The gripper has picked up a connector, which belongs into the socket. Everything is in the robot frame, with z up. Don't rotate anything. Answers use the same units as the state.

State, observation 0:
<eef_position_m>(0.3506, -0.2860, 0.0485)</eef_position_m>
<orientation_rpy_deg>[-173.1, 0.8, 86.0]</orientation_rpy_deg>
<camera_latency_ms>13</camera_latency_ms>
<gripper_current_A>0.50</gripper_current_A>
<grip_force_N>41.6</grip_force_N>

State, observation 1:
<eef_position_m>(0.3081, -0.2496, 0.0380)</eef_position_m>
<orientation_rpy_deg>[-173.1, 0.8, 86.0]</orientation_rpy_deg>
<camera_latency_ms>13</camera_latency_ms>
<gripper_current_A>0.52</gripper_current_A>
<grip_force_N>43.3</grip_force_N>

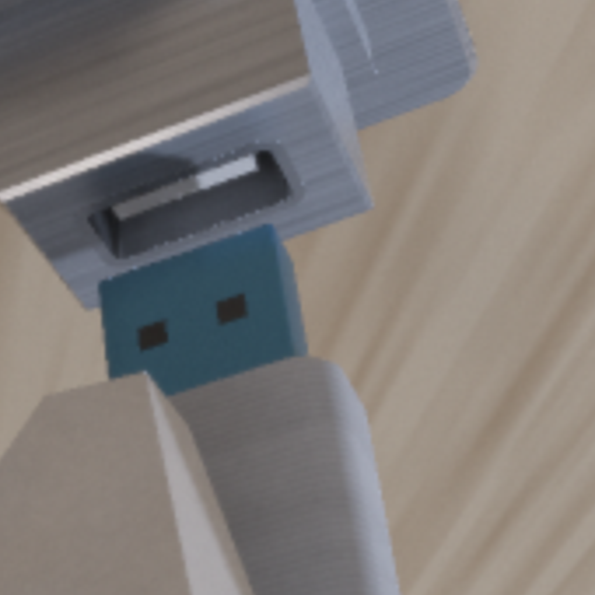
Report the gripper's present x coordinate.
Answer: 0.3081
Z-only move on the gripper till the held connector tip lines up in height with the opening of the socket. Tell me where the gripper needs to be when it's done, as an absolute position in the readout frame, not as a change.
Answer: (0.3081, -0.2496, 0.0339)
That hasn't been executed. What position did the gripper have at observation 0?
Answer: (0.3506, -0.2860, 0.0485)
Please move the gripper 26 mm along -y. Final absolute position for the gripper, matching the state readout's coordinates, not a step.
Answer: (0.3081, -0.2756, 0.0380)
